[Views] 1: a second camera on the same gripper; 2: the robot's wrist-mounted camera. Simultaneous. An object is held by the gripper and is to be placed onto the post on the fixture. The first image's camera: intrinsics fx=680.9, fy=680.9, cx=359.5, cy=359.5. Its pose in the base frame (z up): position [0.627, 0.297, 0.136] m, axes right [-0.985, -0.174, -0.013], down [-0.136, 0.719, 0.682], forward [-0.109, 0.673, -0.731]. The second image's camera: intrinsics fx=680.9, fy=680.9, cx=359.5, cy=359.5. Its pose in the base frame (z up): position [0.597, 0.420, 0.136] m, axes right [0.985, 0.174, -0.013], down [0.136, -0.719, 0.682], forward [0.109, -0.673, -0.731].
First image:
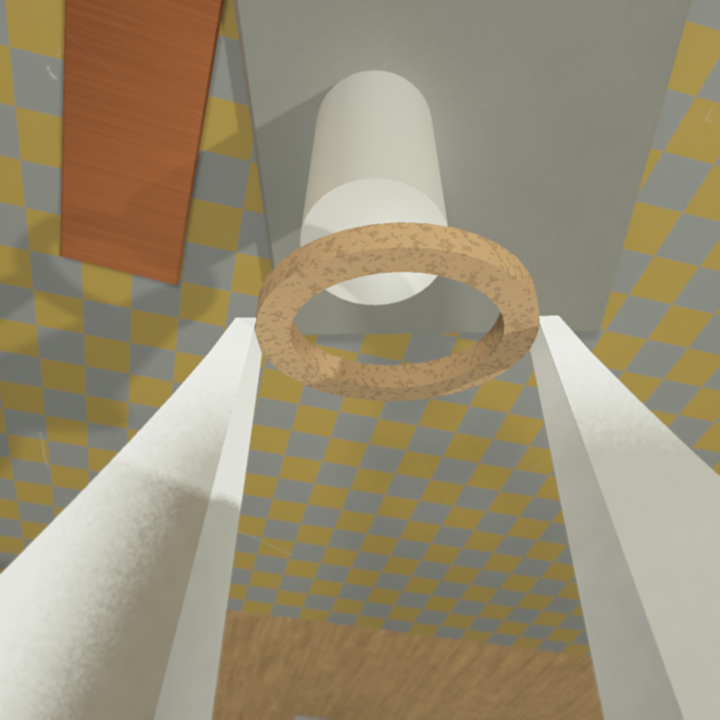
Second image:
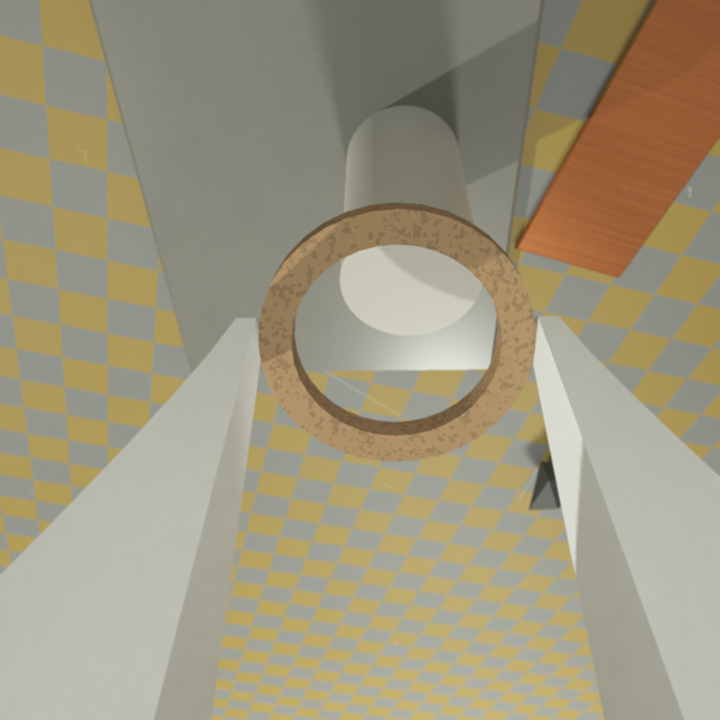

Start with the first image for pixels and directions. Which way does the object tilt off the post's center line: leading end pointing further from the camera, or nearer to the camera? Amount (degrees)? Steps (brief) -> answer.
If it were straight, the object would be seen about 39° from end-on
It's seen about 56° from end-on
Its tail end leans 56 - 39 = 17° further from the camera, so its leading end points nearer to the camera
Answer: 17° nearer

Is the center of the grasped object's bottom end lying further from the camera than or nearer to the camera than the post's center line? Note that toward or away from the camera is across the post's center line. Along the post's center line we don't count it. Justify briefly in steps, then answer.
The first image: leading end at (395, 313), post at (374, 246)
The second image: leading end at (395, 335), post at (411, 281)
Let g be the gap along the axis, d the offset away from the first image's camera, and s the offset to the right in the first image
s ≈ 2.9 mm
In the first image it looks 9.4 mm out along the axis: 0.55 g + 0.83 d - 0.02 s = 9.4
In the second image it looks 7.5 mm out along the axis: 0.6 g - 0.8 d - 0.05 s = 7.5
Solving: g = 14.8 mm, d = 1.6 mm
Answer: Further

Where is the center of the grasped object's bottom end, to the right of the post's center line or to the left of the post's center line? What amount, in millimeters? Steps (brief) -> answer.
Leading end at (395, 313), post at (374, 246)
Gap along the axis ≈ 14.9 mm
Pushed straight on, it lands at (393, 253)
Its miss has a component of 18.6 px to the right
Scale that way ≈ 6.4 px/mm
Offset = 18.6 / 6.4 = 2.9 mm
Answer: 2.9 mm right

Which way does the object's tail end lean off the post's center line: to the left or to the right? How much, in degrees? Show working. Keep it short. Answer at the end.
Leading end at (395, 313)
10 mm back along its center line: (397, 375)
If it were straight, that would be at (397, 362)
The difference has a component of 0.3 px to the right
At about 7.58 px/mm, that's 0.3 / 7.58 = 0.0 mm
Its tail end leans asin(0.0 / 10) = 0° that way
Answer: 0°
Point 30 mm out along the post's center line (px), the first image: (375, 382)
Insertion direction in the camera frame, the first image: [0.01, -0.68, 0.73]
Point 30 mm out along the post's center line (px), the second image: (420, 419)
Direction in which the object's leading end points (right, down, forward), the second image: [0.03, -0.44, 0.90]
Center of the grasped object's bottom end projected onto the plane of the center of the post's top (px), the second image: (393, 274)
